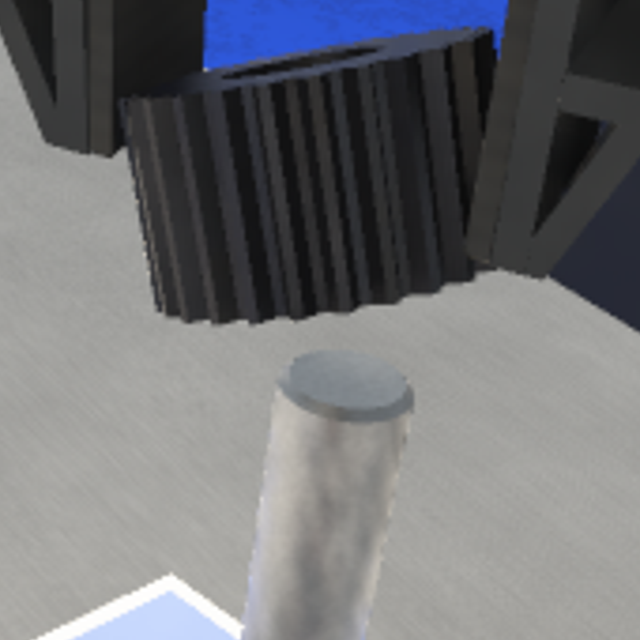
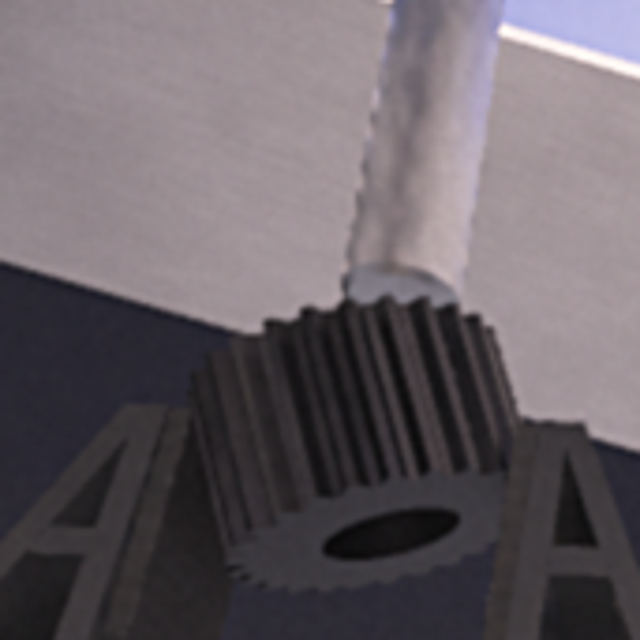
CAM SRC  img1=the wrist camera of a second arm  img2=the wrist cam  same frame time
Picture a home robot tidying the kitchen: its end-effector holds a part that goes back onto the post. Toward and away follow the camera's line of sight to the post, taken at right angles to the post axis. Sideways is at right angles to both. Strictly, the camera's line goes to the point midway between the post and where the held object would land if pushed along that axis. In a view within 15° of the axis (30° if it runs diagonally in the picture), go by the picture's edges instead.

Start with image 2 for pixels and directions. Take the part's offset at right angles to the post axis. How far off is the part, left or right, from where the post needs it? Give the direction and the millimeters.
3.6 mm left
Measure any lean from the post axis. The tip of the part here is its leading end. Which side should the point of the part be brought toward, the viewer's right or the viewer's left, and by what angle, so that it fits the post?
The viewer's right, 21.7°
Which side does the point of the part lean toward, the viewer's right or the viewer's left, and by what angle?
The viewer's left, 21.7°
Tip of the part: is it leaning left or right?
Left.
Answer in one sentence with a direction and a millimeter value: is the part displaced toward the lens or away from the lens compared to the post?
It is displaced 9.1 mm toward the lens.
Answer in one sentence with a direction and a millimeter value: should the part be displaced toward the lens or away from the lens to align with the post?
It should be displaced 9.1 mm away from the lens.
